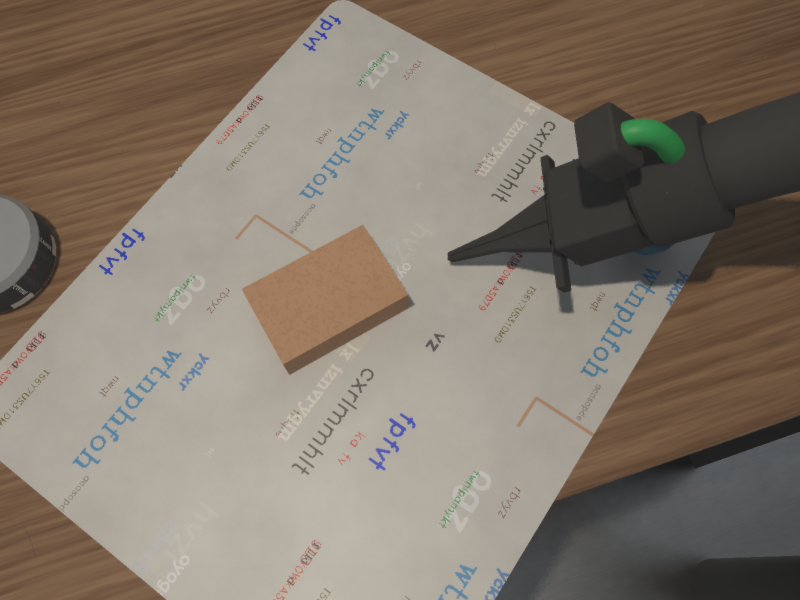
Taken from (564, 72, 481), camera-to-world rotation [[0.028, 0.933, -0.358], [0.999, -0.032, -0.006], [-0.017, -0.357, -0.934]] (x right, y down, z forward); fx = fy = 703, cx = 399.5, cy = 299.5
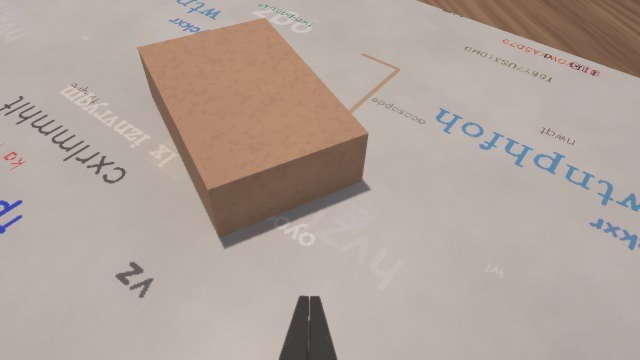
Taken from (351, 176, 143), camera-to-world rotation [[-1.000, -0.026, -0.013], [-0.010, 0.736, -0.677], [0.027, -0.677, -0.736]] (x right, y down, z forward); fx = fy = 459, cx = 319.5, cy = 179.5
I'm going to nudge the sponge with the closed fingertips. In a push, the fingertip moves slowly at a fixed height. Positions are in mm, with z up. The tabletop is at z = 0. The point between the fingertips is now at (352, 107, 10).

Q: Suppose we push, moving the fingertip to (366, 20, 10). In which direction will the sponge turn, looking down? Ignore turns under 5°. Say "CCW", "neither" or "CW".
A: CCW

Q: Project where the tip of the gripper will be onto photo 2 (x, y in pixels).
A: (282, 123)

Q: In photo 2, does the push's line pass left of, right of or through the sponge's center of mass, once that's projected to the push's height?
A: Right of it

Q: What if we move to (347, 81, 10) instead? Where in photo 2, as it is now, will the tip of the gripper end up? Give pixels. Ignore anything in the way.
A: (324, 236)

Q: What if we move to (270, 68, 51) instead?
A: (577, 131)

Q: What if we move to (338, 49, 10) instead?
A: (346, 172)

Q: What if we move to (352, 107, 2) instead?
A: (309, 315)
